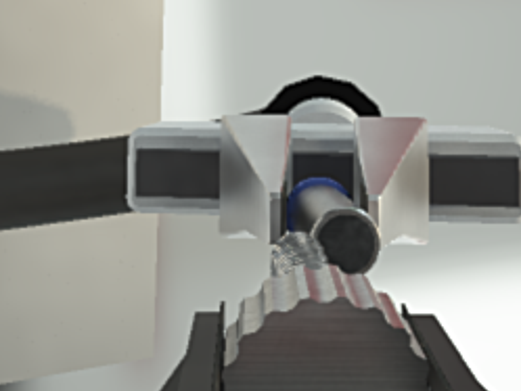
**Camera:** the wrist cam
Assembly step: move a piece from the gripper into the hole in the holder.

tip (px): (297, 258)
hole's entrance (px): (345, 244)
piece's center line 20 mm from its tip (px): (305, 300)
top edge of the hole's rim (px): (345, 213)
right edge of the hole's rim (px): (374, 243)
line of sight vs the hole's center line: 19.3°
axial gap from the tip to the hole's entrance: 2 mm
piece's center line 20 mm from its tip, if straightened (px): (315, 290)
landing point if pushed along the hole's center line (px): (296, 255)
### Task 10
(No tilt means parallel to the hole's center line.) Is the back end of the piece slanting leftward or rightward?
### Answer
It slants leftward.
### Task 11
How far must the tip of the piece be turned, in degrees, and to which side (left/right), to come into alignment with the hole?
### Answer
4.7 degrees, left
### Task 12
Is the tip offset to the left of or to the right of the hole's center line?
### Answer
left
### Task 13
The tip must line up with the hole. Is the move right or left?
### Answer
right
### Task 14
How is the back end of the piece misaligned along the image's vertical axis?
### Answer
Tilted down
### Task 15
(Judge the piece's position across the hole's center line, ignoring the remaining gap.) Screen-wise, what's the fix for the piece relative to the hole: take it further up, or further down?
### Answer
Take it further up on the screen.
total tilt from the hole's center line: 6.9°
